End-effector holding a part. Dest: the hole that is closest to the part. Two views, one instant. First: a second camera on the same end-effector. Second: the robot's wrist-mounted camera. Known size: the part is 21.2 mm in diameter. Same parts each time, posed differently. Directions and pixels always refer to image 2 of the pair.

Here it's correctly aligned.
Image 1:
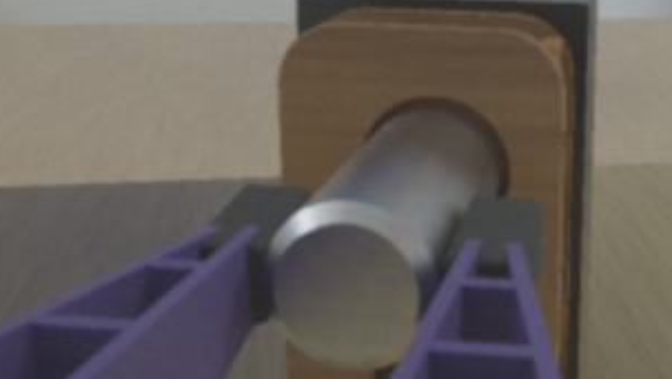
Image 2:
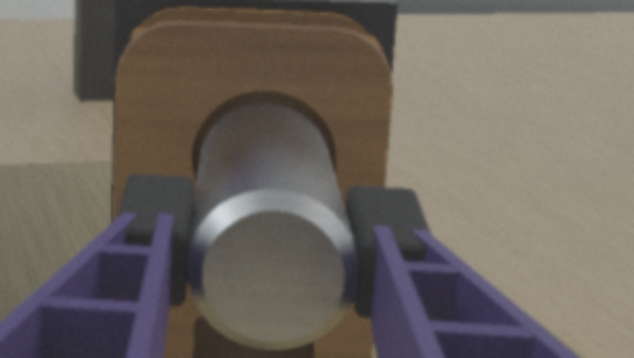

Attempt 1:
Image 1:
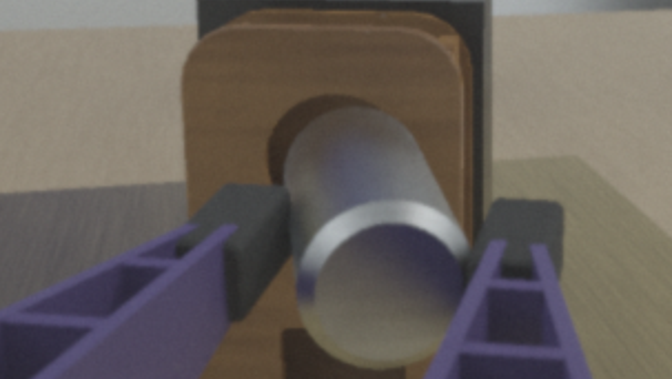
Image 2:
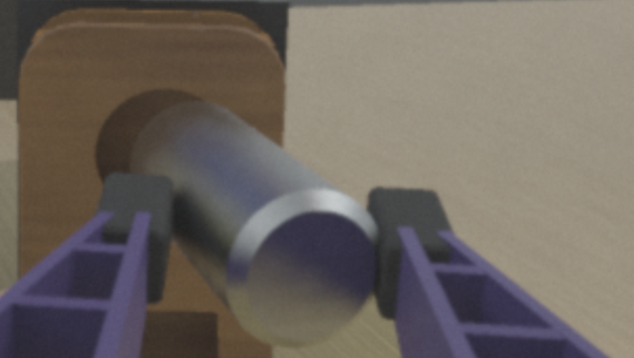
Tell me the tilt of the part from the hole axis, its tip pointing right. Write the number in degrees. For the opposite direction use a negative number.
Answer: -15
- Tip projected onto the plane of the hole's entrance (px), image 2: [186, 149]
